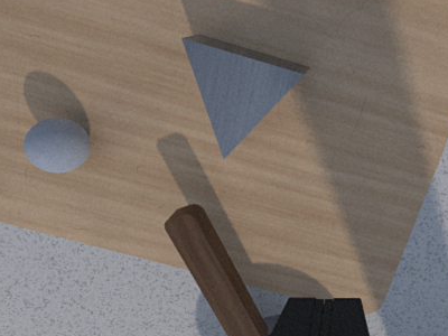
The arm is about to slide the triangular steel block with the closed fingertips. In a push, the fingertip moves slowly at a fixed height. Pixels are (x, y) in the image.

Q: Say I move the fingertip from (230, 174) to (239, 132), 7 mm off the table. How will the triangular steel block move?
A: It slides along with almost no turn.
